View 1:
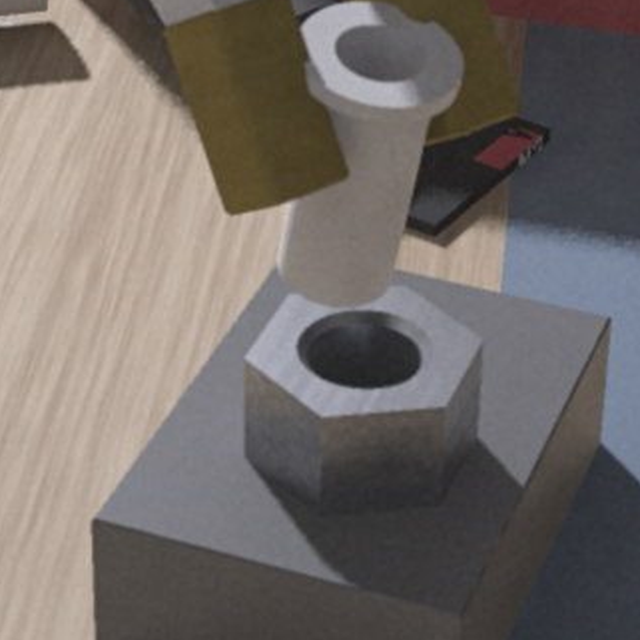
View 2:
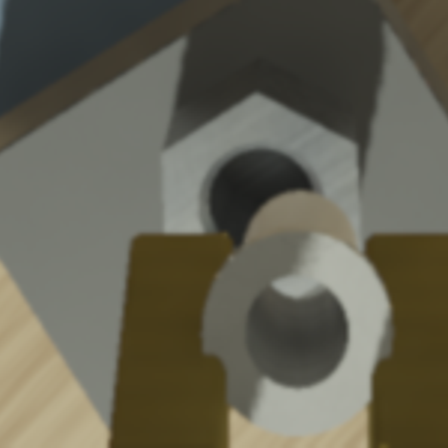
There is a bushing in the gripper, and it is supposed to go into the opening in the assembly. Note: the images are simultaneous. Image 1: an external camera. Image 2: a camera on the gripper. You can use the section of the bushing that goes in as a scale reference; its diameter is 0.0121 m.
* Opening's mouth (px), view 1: (364, 348)
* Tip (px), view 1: (334, 267)
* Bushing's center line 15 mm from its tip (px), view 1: (358, 157)
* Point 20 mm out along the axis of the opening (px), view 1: (369, 189)
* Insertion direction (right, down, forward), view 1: [-0.01, 0.86, 0.51]
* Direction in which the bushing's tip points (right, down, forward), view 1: [-0.14, 0.76, 0.63]
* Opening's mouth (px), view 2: (261, 205)
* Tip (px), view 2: (301, 251)
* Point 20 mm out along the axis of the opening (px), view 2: (256, 289)
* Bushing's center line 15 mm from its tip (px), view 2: (299, 289)
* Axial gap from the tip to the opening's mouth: 12.3 mm
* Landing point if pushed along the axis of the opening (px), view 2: (300, 202)
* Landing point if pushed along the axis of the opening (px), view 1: (332, 364)
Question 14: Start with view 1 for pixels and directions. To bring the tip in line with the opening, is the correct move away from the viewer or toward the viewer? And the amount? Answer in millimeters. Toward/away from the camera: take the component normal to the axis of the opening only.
3.0 mm away
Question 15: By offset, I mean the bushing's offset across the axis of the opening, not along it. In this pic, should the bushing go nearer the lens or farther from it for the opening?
Farther
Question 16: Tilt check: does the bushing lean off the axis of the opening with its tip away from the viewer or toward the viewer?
Away
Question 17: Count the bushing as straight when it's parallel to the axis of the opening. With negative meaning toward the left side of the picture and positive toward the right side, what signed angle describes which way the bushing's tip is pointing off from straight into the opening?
-8°
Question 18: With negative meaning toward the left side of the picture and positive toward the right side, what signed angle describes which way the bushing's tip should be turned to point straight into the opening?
+8°
